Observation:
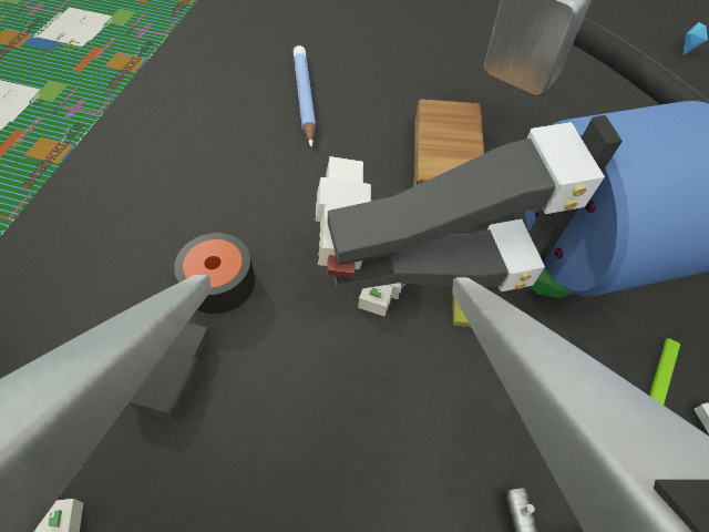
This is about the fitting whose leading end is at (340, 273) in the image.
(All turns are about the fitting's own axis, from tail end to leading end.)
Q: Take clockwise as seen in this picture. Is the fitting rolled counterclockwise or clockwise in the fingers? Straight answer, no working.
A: clockwise
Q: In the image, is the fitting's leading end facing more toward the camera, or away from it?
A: toward
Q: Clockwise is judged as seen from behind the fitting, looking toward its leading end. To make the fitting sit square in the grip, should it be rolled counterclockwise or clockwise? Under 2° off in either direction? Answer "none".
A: clockwise
